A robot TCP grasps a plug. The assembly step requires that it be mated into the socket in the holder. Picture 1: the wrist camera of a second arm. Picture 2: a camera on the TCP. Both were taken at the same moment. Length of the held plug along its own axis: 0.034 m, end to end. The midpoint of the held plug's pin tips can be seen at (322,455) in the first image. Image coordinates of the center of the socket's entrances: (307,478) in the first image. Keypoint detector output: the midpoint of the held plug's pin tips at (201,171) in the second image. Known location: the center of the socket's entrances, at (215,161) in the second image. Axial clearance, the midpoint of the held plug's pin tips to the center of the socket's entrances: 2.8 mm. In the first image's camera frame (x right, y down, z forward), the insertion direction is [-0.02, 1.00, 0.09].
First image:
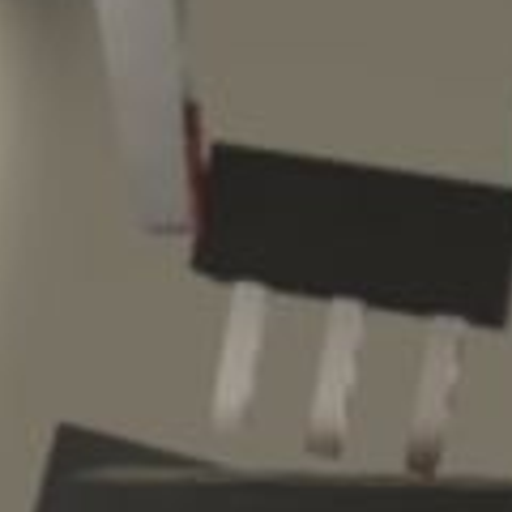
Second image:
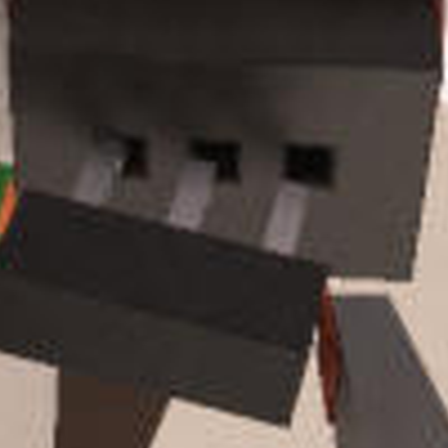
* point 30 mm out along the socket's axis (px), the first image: (313,225)
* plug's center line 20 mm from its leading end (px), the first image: (352,289)
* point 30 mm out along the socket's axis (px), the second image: (204,318)
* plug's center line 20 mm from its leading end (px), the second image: (166,272)
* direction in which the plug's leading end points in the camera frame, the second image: [0.24, -0.64, 0.73]
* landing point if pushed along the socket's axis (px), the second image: (202,158)
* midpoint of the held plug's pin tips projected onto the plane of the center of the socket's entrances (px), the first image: (321,478)
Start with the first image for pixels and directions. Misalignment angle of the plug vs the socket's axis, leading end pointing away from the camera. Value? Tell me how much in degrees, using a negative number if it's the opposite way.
0
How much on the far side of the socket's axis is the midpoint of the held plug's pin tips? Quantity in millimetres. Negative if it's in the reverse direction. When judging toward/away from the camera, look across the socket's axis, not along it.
-0.5
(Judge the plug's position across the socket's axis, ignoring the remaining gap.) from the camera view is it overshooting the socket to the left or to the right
to the right
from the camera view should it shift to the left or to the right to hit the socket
to the left
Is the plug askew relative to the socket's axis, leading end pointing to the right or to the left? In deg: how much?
9 deg left
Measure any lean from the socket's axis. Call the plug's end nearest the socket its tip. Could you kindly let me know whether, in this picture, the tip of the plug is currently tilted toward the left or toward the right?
The tip is tilted toward the left.
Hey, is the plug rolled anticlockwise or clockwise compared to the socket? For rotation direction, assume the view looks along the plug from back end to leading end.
clockwise
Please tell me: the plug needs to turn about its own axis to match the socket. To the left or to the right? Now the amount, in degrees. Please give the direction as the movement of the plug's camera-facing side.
7 deg right
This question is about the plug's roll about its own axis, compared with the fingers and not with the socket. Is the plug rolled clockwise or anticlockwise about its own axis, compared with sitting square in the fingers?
clockwise
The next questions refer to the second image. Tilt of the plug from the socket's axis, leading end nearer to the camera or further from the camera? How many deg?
1 deg nearer
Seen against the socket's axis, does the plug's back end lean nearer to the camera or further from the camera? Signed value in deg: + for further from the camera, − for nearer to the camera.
1
